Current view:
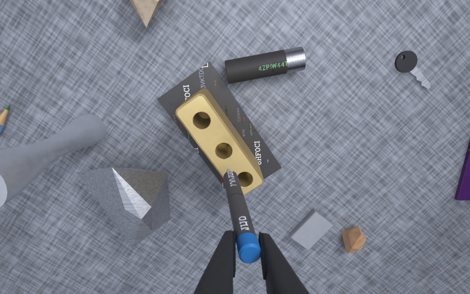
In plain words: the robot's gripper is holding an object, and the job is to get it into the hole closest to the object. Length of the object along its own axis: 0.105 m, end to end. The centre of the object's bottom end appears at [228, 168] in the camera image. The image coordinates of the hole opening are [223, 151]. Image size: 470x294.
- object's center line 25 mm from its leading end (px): [231, 181]
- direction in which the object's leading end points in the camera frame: [-0.11, -0.29, 0.95]
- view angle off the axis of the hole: 17 degrees

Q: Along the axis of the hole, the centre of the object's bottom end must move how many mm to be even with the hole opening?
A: Hard to tell at this size: probably 5 to 30 mm. A closer look would help.
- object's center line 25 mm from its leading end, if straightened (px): [228, 181]
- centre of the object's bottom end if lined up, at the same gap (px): [223, 158]
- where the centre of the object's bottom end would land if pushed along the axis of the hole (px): [227, 160]

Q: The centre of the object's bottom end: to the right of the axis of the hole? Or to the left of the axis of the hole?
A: right

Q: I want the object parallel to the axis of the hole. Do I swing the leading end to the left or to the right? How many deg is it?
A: 5 degrees right

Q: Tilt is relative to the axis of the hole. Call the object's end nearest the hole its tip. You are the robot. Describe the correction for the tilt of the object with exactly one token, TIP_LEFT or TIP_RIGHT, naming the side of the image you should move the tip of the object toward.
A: TIP_RIGHT

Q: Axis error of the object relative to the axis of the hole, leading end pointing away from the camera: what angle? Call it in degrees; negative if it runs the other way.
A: 0

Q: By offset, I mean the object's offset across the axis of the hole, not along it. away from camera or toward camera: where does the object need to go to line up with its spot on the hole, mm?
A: toward camera, 8 mm

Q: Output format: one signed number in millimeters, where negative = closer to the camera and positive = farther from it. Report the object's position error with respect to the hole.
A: 8
